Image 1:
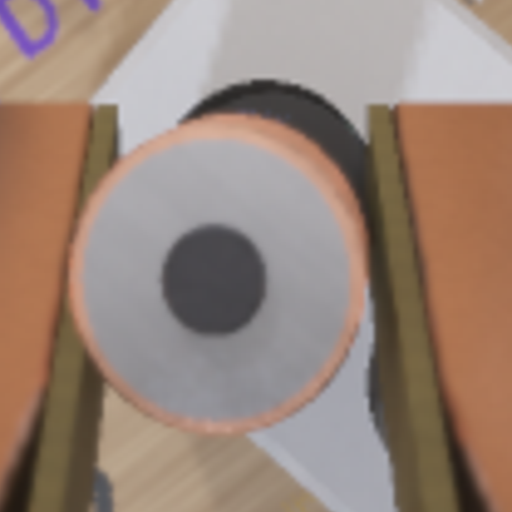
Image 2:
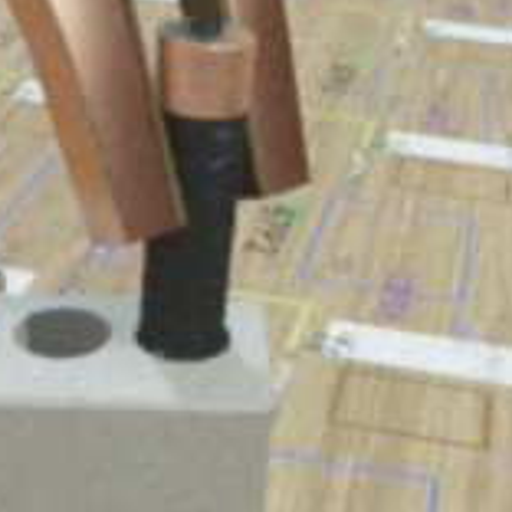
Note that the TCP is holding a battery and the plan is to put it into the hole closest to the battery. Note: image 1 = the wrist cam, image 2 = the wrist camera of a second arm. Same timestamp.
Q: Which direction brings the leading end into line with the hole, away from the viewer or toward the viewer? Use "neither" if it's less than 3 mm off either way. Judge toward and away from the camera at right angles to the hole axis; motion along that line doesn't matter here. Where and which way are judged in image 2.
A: neither

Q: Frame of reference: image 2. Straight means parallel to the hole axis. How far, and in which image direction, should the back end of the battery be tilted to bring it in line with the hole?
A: 3° to the left

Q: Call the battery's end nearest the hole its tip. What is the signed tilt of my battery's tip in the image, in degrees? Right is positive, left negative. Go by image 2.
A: -3°

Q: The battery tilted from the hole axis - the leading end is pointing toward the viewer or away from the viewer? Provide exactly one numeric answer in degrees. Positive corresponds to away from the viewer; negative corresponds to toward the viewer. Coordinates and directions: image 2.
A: -3

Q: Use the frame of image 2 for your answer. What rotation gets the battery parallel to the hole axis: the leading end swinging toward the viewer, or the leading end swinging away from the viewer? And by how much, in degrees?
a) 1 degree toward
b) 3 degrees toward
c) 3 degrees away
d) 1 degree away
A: c
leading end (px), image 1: (274, 193)
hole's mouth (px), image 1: (265, 195)
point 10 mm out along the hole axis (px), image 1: (267, 206)
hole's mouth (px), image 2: (183, 336)
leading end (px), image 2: (181, 334)
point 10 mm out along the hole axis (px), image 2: (184, 284)
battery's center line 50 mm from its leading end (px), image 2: (206, 31)
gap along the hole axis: 0.6 mm
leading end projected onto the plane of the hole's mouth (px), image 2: (180, 337)
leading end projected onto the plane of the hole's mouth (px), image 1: (274, 193)

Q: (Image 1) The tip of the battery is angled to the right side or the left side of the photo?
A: It is angled to the right side.

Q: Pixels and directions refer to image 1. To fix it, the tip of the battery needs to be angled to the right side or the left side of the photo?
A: It needs to be angled to the left side.

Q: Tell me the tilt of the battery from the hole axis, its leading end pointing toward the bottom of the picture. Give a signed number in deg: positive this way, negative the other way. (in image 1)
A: 0
